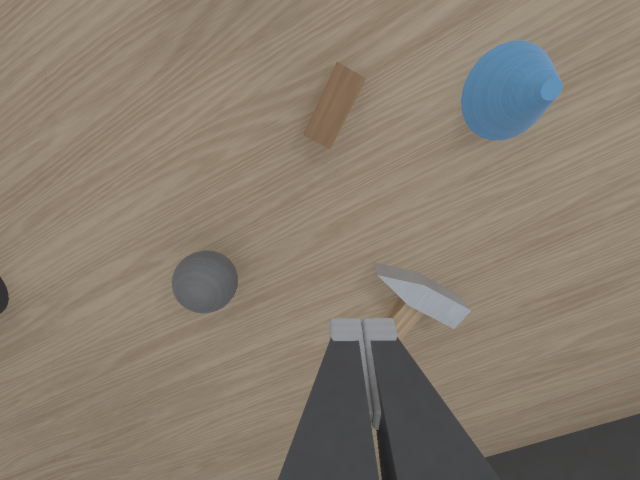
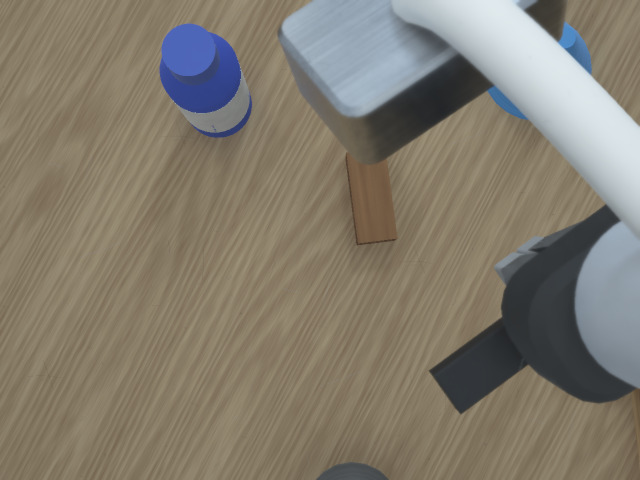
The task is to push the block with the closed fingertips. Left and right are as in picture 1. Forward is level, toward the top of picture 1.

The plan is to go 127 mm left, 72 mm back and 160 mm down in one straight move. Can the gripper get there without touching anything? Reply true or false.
false
